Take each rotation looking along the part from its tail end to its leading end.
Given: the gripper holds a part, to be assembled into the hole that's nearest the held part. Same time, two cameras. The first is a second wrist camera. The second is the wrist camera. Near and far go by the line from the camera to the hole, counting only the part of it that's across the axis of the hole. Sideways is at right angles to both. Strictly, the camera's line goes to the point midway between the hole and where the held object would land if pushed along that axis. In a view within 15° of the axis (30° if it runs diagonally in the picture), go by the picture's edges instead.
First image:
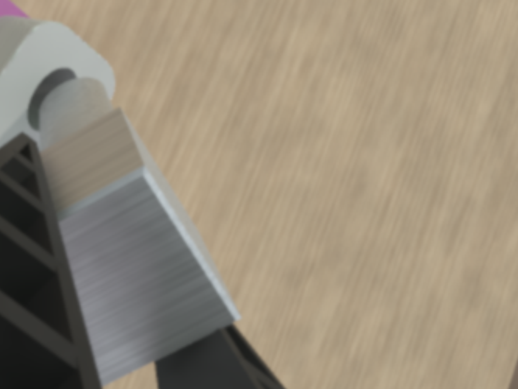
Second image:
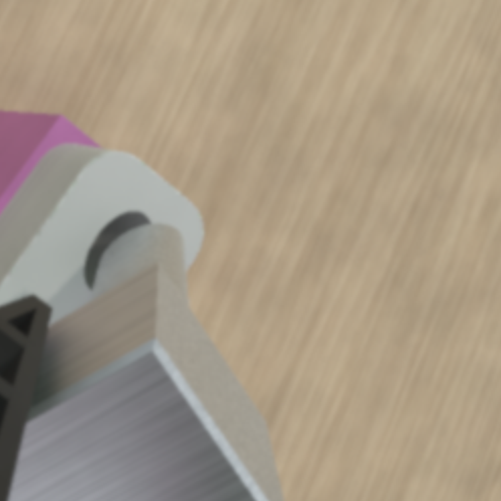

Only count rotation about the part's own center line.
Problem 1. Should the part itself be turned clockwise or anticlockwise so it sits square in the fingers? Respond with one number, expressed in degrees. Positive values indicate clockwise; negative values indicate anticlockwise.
-17
